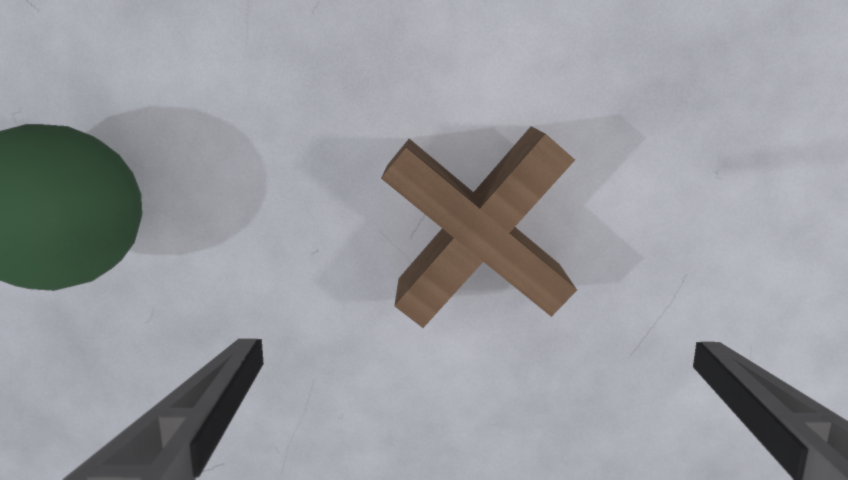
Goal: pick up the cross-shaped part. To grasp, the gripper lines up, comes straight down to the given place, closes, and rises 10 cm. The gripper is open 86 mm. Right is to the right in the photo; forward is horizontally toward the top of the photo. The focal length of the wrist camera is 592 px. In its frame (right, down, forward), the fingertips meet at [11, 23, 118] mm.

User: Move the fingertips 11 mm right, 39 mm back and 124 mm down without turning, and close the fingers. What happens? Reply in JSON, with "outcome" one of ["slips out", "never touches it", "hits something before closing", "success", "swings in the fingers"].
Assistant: {"outcome": "slips out"}

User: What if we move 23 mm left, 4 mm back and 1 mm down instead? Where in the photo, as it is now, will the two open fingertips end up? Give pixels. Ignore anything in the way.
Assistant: [153, 367] and [577, 370]

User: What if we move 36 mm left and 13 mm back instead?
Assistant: [91, 408] and [508, 411]
